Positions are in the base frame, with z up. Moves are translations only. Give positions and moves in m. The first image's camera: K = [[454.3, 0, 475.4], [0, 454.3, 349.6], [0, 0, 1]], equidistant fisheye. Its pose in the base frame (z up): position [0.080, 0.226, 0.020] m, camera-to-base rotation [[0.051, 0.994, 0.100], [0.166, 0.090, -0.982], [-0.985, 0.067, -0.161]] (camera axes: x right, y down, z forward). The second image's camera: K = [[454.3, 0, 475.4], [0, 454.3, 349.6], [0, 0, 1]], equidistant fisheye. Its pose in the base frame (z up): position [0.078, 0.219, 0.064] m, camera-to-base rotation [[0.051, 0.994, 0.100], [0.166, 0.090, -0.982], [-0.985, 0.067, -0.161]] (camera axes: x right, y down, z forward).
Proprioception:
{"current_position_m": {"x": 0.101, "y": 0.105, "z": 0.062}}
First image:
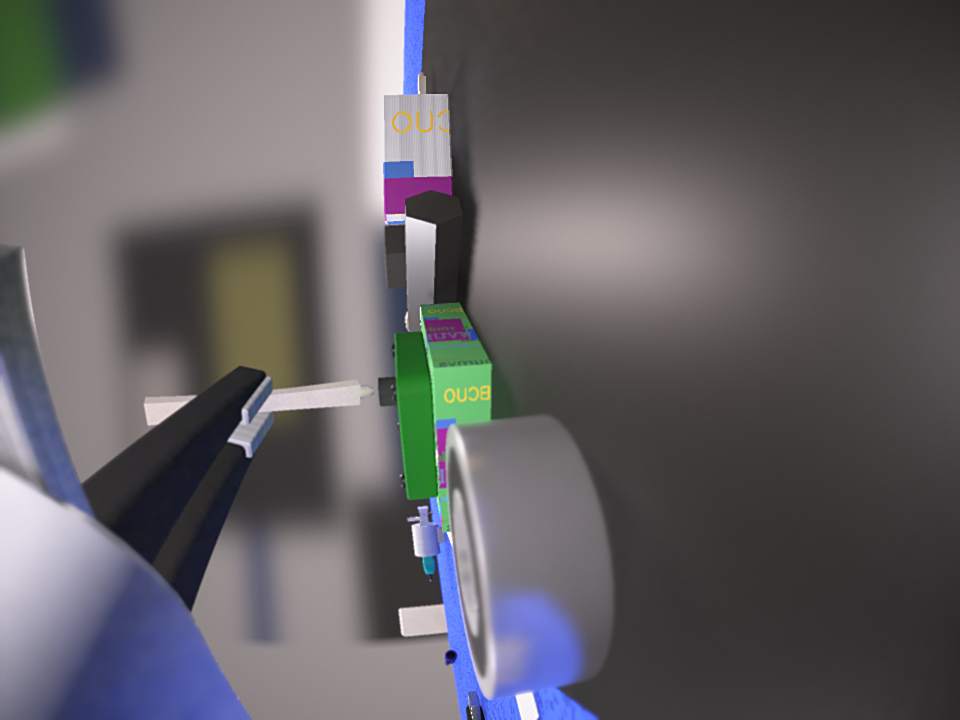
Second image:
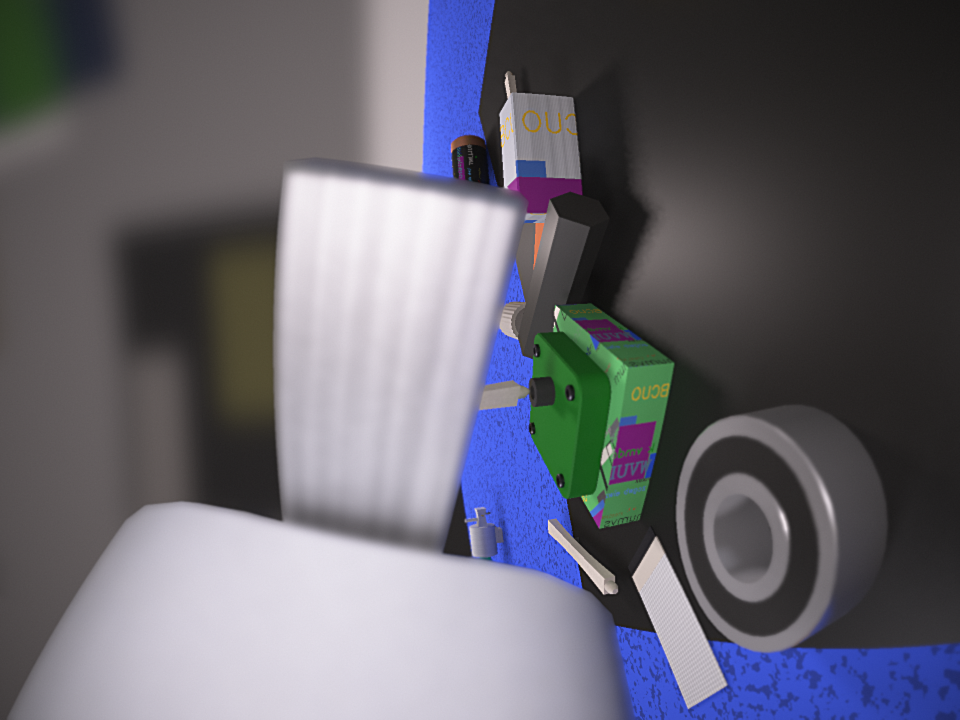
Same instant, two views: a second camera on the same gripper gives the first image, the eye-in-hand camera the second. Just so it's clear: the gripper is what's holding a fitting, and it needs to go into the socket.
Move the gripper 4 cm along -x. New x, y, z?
{"x": 0.061, "y": 0.105, "z": 0.062}
